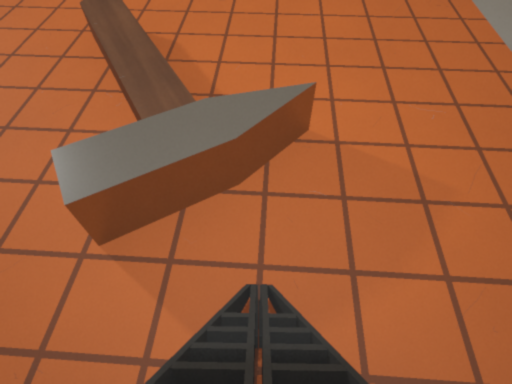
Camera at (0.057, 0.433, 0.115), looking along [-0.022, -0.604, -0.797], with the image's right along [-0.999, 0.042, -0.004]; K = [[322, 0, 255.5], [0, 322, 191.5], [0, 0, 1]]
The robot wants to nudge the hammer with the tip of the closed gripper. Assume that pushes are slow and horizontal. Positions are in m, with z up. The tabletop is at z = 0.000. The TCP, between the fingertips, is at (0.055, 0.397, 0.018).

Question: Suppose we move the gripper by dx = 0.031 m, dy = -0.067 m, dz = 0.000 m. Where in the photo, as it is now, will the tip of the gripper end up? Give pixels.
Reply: (180, 141)

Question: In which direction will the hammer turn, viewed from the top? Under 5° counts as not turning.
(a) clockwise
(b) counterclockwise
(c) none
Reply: c

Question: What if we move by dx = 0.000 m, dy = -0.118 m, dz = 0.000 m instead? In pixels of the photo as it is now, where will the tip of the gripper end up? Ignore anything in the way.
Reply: (248, 71)
